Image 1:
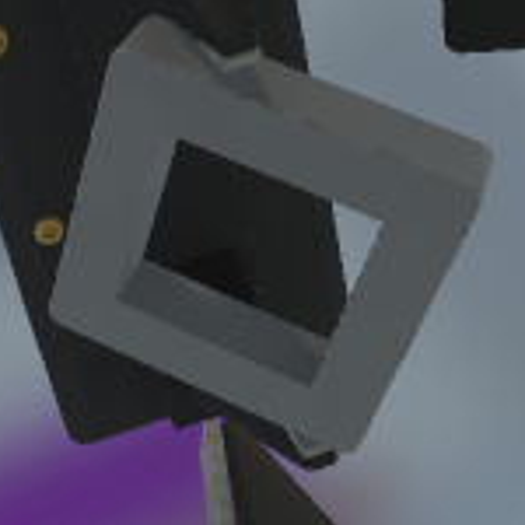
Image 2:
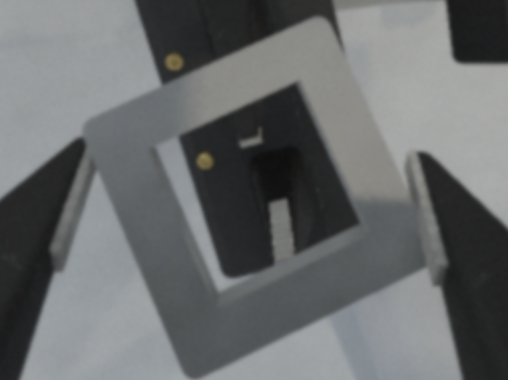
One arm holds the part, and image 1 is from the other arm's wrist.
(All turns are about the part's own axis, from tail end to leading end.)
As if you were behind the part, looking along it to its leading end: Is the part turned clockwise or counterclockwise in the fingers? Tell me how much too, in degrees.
counterclockwise, 27.2°
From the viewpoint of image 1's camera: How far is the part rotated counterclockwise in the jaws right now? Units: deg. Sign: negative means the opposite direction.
-27.2
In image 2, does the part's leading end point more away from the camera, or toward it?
away
